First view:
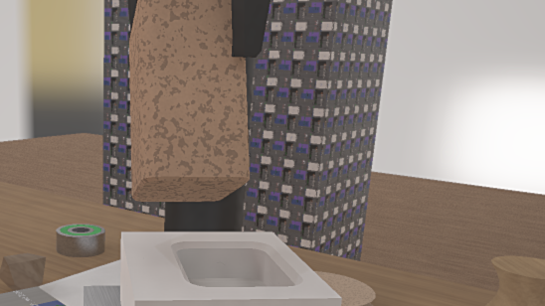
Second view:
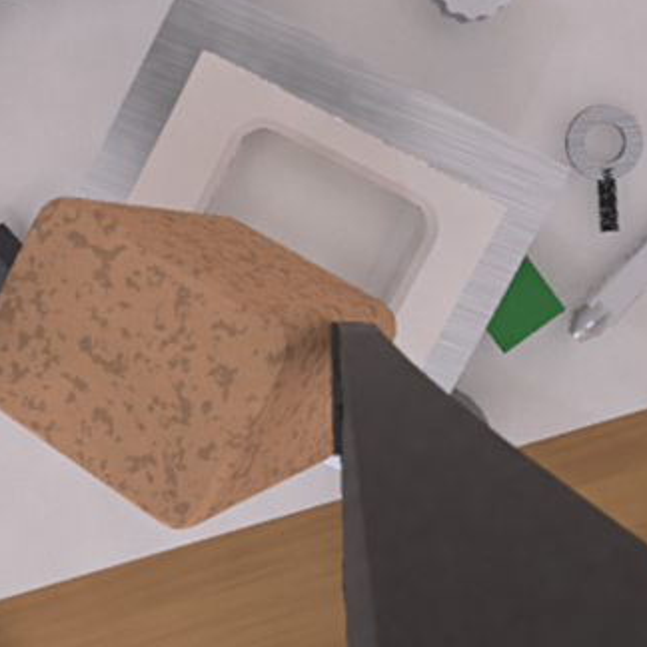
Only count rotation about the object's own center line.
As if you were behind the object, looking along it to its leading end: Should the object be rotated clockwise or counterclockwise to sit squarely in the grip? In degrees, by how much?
Counterclockwise, 27°

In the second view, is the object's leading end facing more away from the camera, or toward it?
Away

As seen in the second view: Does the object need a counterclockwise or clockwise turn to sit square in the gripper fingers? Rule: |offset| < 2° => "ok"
Counterclockwise

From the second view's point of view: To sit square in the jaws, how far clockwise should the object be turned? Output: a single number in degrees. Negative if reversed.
-27
